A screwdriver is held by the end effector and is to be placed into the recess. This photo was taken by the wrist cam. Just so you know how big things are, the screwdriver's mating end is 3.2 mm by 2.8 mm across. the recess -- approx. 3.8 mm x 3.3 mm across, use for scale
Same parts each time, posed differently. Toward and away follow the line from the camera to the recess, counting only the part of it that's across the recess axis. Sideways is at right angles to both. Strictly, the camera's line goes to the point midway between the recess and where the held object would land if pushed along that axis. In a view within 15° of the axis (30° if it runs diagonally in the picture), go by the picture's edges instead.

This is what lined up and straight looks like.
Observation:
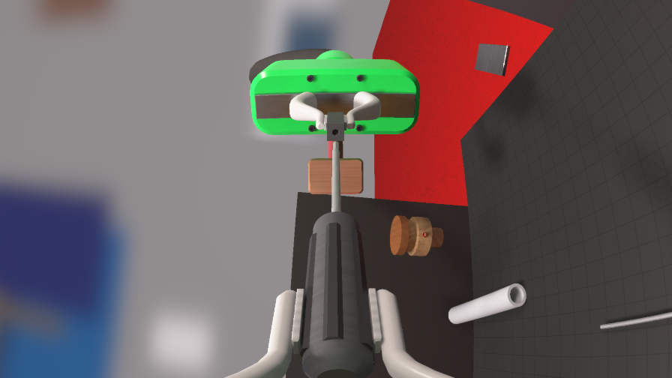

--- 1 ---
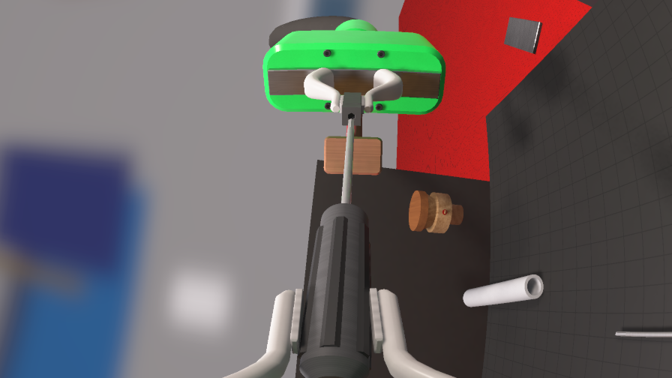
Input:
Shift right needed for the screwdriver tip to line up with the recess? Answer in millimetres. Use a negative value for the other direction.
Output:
-0.1
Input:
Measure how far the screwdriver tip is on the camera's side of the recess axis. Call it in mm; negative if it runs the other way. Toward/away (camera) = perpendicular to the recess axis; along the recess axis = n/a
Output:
0.0
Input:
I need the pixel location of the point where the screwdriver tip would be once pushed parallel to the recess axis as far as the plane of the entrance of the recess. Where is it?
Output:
[351, 116]
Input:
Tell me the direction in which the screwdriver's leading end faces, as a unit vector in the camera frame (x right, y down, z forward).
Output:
[0.06, -0.56, 0.82]

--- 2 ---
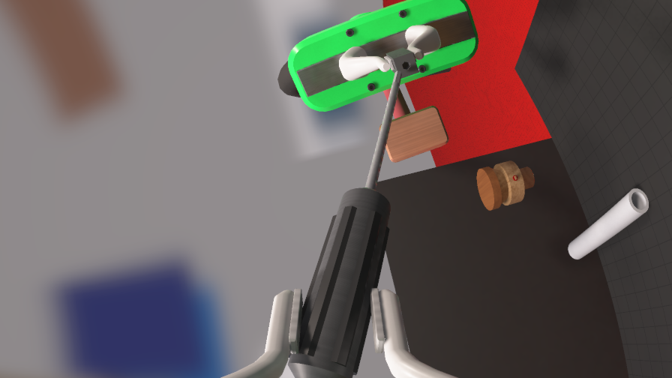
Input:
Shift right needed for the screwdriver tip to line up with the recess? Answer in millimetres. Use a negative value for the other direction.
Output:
+3.9
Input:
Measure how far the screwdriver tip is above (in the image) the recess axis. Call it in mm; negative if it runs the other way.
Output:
-3.3
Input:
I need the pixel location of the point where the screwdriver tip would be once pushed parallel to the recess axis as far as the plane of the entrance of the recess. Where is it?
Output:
[397, 72]
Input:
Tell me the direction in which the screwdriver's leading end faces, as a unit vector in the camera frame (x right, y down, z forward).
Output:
[0.25, -0.73, 0.63]

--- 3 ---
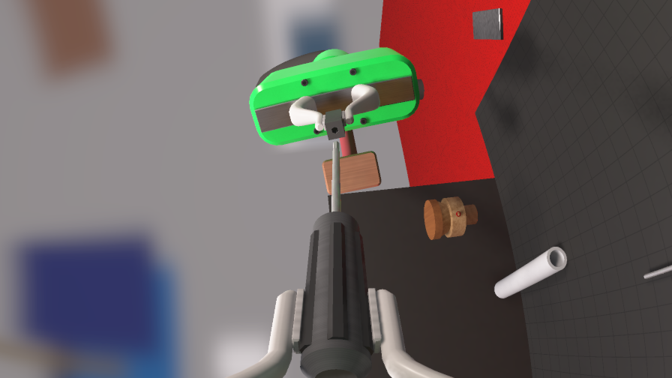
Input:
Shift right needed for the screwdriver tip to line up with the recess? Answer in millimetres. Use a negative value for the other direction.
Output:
-0.5
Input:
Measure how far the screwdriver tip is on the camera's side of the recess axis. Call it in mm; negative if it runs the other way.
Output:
-1.0
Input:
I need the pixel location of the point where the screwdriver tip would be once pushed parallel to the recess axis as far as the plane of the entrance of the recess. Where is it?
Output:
[335, 131]
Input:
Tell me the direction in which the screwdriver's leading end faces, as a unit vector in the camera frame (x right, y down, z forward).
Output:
[0.00, -0.47, 0.88]

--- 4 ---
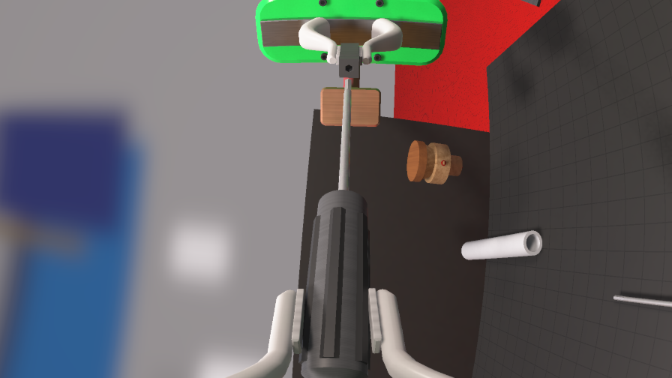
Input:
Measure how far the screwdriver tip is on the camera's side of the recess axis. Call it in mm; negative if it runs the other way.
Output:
-2.4
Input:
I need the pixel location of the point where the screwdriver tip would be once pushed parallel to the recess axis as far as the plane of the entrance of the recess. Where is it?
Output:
[348, 72]
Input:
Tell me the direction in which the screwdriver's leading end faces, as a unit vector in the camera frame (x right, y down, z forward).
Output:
[0.05, -0.71, 0.70]

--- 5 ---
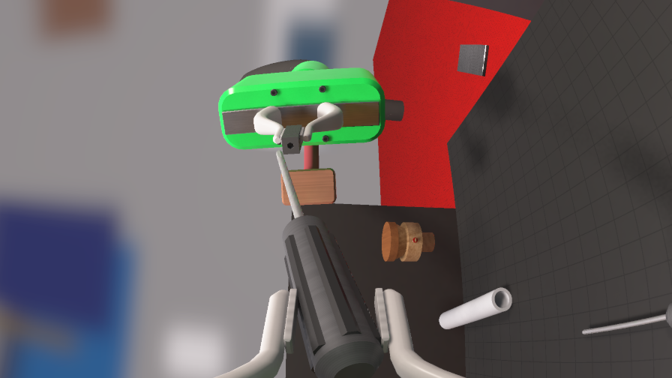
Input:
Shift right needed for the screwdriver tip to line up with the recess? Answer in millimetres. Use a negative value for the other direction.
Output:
+4.3
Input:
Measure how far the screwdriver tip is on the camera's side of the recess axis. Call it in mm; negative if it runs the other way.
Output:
+2.4
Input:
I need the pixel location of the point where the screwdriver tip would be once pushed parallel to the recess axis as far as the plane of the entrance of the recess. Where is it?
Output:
[284, 139]
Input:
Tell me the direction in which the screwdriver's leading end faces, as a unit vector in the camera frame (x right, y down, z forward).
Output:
[-0.25, -0.42, 0.87]
